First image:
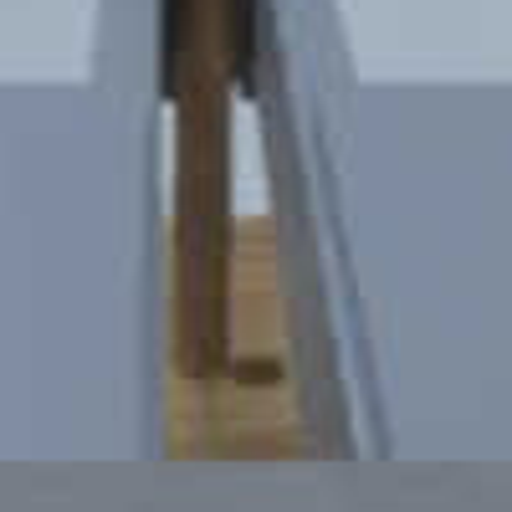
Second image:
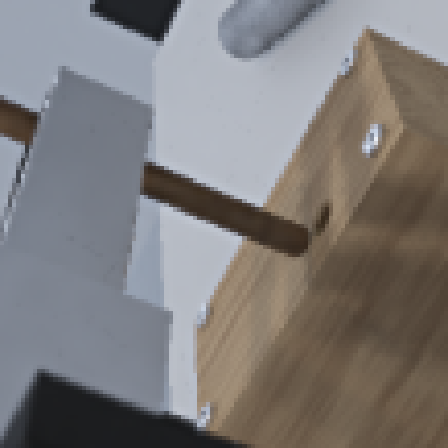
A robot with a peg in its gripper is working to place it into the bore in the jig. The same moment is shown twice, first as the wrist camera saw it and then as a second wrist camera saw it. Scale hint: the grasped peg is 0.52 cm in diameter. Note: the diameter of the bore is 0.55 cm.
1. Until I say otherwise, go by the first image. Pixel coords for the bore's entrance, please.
x=257, y=368
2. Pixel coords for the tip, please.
x=201, y=370
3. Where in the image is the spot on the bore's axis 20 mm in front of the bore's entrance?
x=261, y=166
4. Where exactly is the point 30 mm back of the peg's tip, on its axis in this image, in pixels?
x=203, y=61
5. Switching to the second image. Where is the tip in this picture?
x=305, y=244
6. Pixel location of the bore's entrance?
x=321, y=219
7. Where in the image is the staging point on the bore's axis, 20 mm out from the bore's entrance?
x=205, y=169
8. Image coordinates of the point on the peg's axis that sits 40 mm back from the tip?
x=69, y=145
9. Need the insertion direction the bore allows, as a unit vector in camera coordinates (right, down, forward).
[0.89, 0.40, 0.23]
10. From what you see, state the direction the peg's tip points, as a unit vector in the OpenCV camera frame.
[0.89, 0.40, 0.23]
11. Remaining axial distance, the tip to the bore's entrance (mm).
0.1 mm
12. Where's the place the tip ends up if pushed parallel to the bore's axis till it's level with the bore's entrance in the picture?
x=305, y=245
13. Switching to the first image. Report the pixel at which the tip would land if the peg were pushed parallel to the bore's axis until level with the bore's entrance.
x=201, y=372
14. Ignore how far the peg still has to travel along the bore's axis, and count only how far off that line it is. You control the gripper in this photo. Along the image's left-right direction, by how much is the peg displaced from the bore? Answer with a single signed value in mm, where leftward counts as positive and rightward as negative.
+5.1 mm
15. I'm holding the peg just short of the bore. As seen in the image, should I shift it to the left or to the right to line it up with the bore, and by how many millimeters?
To the right, 5.1 mm
